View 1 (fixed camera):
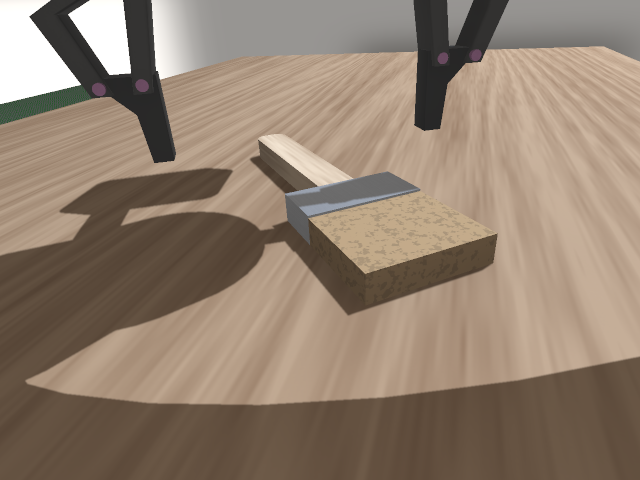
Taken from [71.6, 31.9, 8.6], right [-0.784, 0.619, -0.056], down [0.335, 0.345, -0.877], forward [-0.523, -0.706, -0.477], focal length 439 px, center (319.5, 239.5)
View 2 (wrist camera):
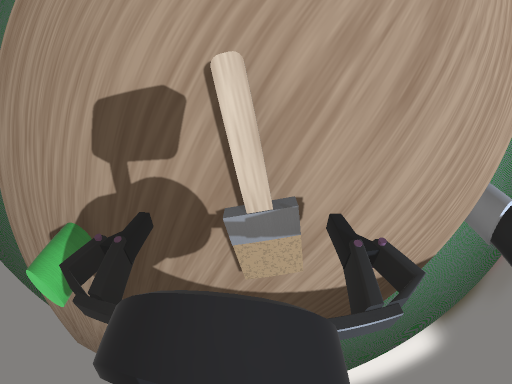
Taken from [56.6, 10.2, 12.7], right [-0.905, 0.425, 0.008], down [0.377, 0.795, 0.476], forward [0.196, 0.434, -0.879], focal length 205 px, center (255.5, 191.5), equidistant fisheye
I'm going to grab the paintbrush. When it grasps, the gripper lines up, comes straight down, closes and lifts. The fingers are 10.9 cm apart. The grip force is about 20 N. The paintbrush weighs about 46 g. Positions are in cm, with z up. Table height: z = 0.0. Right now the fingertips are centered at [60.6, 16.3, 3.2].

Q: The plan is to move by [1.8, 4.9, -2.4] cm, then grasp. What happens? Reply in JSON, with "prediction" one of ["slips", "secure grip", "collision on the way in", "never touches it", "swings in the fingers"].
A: {"prediction": "secure grip"}
